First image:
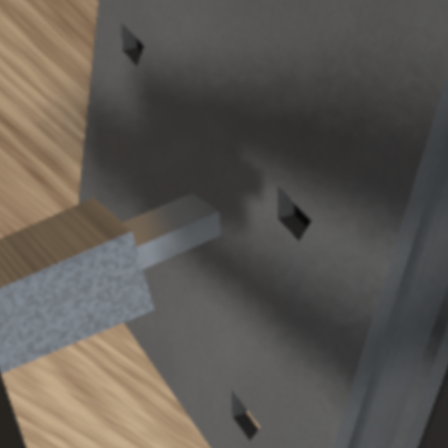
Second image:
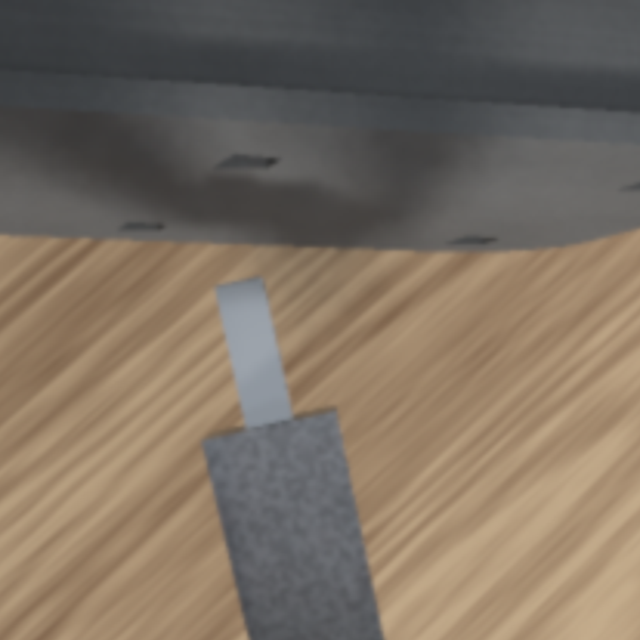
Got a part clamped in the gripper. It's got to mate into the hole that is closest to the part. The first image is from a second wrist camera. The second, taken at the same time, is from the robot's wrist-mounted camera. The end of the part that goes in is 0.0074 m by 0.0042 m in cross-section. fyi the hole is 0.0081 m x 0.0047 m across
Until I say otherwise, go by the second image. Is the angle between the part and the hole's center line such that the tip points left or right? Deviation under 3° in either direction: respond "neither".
Left
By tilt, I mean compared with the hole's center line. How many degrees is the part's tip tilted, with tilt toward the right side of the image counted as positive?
-13°
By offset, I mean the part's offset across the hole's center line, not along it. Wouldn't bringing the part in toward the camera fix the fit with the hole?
Yes
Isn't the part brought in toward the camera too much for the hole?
No
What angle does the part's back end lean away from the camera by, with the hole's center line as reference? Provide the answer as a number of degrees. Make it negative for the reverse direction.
3
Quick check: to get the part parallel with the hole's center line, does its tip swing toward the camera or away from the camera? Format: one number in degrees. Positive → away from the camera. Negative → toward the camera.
3
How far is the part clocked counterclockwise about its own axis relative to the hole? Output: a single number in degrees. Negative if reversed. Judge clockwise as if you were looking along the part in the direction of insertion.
18
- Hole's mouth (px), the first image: (291, 216)
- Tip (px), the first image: (209, 215)
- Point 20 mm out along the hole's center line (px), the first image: (158, 249)
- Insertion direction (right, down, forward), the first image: [0.94, -0.20, 0.27]
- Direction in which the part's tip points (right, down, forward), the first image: [0.92, -0.38, 0.13]
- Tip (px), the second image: (239, 281)
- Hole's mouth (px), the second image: (248, 162)
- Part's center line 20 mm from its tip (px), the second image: (288, 498)
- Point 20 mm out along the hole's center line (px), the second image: (249, 391)
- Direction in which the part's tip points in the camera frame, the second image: [-0.21, -0.97, -0.09]
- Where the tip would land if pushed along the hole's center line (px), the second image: (239, 170)
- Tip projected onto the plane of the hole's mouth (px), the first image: (273, 199)
